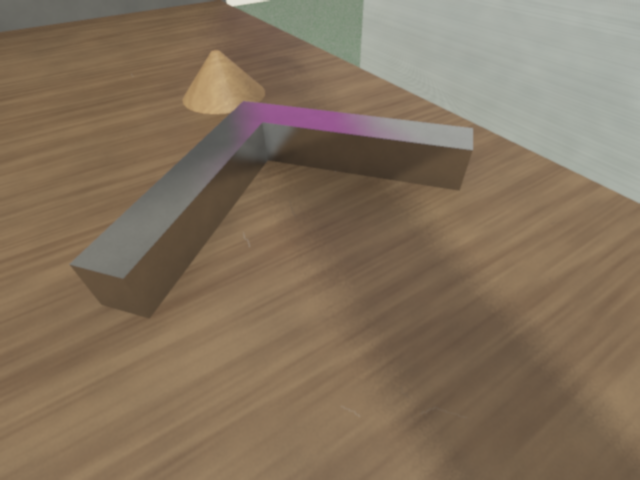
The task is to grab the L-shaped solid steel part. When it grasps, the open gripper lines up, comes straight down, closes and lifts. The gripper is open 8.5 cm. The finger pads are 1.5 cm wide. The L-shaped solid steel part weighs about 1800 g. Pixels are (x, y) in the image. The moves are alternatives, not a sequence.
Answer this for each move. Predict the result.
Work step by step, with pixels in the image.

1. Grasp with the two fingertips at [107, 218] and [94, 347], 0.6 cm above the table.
Way in: clear.
The fingers overlap it by 2.3 cm from their tips.
They meet a corner or a slope.
That's too steep for friction to hold.
Answer: It slips out as the fingers close.

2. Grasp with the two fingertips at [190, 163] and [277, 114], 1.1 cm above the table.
Way in: clear.
The fingers overlap it by 1.8 cm from their tips.
They meet a corner or a slope.
That's too steep for friction to hold.
Answer: It slips out as the fingers close.
